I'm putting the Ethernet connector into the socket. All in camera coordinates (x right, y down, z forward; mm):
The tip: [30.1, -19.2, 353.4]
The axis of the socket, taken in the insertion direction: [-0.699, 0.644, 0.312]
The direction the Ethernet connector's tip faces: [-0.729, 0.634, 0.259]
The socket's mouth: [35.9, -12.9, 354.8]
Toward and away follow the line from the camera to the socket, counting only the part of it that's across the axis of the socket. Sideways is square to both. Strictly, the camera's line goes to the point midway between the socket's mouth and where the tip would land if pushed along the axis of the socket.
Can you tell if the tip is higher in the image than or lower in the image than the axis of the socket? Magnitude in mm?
8.5 mm higher

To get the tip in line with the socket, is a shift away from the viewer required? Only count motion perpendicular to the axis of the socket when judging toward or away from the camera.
yes

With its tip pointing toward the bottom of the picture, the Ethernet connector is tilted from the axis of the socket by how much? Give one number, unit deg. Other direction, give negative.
-1

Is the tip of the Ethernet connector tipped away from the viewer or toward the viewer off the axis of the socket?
toward
